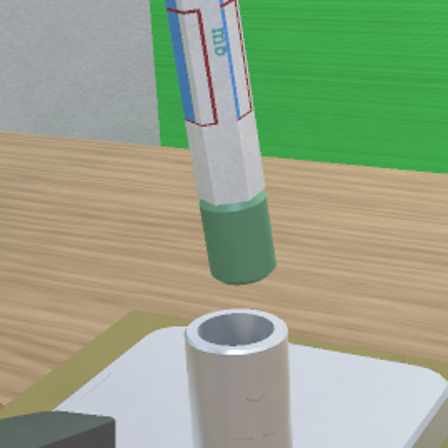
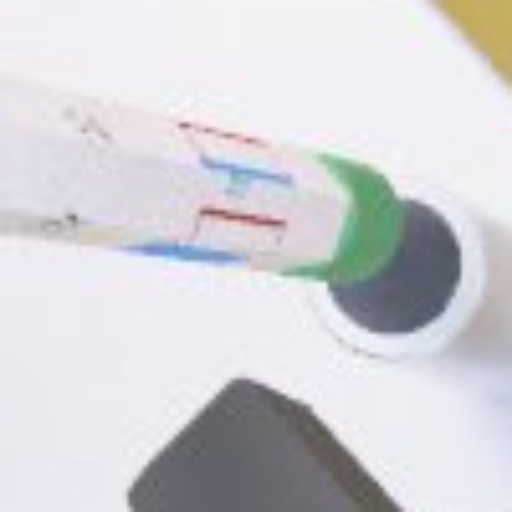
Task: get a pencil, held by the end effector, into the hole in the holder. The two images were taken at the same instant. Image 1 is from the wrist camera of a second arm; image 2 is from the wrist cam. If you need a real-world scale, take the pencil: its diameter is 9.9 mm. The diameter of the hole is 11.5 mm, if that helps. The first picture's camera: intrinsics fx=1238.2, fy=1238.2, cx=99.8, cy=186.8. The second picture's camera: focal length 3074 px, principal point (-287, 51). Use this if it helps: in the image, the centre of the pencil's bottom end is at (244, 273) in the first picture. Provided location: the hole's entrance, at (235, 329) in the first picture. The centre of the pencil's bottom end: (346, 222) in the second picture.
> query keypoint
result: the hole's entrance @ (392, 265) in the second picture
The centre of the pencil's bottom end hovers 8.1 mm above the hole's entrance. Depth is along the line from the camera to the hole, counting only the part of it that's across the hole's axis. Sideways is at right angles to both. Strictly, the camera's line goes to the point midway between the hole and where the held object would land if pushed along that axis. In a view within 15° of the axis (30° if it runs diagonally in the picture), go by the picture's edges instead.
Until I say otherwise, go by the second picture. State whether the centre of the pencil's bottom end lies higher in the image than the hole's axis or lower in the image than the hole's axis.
Higher

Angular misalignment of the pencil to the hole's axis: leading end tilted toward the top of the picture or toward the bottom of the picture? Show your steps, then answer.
Leading end at (346, 222)
50 mm back along its center line: (98, 174)
If it were straight, that would be at (96, 102)
The difference has a component of 63.9 px toward the bottom of the picture
At about 15.11 px/mm, that's 63.9 / 15.11 = 4.2 mm
Its rear end leans asin(4.2 / 50) = 5° that way, so its leading end points toward the top of the picture
So: Up

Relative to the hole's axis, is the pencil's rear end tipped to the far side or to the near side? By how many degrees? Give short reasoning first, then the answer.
Leading end at (346, 222)
50 mm back along its center line: (98, 174)
If it were straight, that would be at (96, 102)
The difference has a component of 31.1 px to the near side
At about 13.7 px/mm, that's 31.1 / 13.7 = 2.3 mm
Its rear end leans asin(2.3 / 50) = 3° that way, so its leading end points to the far side
So: Near side, 3°

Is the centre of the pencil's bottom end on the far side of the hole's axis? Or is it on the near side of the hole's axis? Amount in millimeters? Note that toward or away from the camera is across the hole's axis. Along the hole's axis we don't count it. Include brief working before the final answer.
The second picture: leading end at (346, 222), hole at (392, 265)
The first picture: leading end at (244, 273), hole at (235, 329)
Let g be the gap along the axis, d the offset away from the second picture's camera, and s the offset downward in the second picture
s ≈ -1.6 mm
In the second picture it looks 4.7 mm out along the axis: 0.34 g + 0.94 d + 0.01 s = 4.7
In the first picture it looks 8.2 mm out along the axis: 0.91 g + 0.42 d + 0.04 s = 8.2
Solving: g = 8.1 mm, d = 2.1 mm
So: Far side, 2.1 mm

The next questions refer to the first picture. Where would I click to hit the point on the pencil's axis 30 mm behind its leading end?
(214, 81)

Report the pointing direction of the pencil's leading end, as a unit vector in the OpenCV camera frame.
[0.18, 0.93, 0.33]

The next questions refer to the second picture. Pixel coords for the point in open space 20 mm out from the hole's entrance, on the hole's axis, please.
(309, 227)

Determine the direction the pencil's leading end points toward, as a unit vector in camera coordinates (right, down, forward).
[0.50, 0.11, 0.86]

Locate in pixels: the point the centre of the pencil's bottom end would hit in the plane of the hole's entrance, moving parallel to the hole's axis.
(379, 238)

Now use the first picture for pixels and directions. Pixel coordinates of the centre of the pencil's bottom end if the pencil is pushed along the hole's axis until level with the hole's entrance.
(247, 323)

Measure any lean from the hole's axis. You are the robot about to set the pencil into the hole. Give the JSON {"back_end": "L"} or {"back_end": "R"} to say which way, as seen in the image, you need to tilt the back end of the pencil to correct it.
{"back_end": "R"}

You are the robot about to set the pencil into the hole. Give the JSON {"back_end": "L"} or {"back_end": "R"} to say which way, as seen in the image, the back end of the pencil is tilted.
{"back_end": "L"}
